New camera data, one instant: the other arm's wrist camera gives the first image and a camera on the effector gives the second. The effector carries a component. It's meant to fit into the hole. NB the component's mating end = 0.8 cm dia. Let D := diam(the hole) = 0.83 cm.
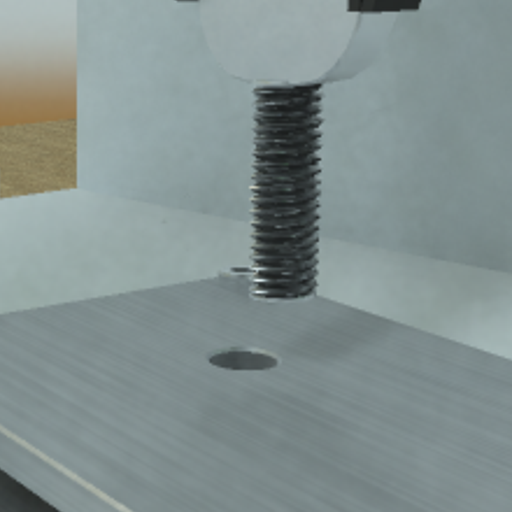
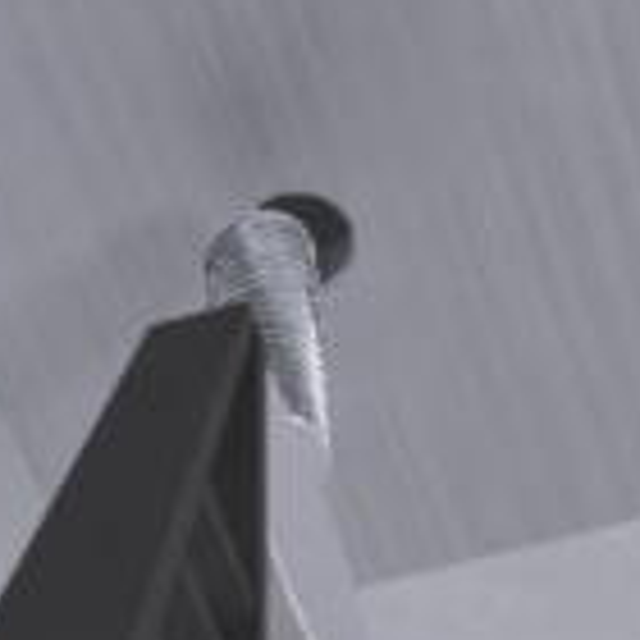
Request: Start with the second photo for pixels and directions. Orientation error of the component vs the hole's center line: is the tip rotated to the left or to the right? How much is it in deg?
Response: 2° left
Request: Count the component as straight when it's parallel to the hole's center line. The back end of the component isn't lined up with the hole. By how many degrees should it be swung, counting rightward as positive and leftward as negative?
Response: -2°
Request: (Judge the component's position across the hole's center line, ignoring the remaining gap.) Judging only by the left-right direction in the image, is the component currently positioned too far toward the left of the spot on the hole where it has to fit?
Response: Yes
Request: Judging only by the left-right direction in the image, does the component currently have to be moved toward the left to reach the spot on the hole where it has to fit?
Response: No
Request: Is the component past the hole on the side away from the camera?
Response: No
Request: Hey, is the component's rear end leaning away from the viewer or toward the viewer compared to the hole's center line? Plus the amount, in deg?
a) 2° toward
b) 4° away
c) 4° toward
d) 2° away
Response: d
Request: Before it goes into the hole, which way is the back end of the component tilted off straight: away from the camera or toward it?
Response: The back end is tilted 2° away from the camera.
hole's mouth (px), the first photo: (243, 358)
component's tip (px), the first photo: (282, 295)
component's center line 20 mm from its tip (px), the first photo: (287, 115)
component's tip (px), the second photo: (260, 254)
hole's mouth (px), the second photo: (296, 244)
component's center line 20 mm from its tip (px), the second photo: (267, 424)
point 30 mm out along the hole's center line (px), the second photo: (295, 485)
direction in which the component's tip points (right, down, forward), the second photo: [-0.01, -0.58, 0.81]
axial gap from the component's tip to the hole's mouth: 8.8 mm
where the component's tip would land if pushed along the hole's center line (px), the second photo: (262, 193)
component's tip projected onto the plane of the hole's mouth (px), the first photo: (277, 368)
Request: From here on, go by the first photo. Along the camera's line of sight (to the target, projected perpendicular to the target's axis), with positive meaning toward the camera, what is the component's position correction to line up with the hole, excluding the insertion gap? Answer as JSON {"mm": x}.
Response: {"mm": -3.1}
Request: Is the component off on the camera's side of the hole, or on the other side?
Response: the camera's side
